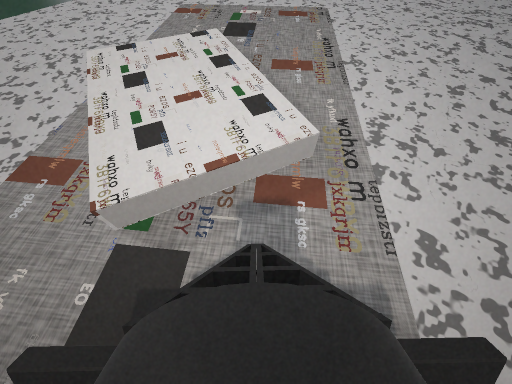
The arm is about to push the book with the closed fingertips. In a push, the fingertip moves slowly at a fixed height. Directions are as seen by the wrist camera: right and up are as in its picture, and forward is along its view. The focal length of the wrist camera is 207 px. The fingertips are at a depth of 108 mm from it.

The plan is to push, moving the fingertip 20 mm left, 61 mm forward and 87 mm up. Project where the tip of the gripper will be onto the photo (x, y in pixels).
(231, 123)

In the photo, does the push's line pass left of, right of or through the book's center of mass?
Right of it

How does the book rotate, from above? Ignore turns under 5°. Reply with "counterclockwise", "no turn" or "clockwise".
counterclockwise

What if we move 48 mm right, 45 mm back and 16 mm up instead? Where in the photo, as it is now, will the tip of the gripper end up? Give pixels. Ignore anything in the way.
(413, 244)
